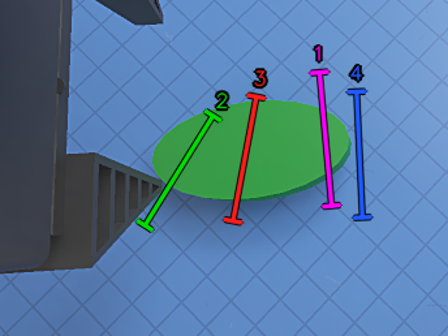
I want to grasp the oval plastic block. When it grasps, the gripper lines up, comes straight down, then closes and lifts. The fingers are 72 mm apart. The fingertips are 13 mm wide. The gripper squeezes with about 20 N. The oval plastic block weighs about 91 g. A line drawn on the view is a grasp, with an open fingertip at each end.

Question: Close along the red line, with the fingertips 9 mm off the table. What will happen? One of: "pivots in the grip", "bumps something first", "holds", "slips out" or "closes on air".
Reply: holds
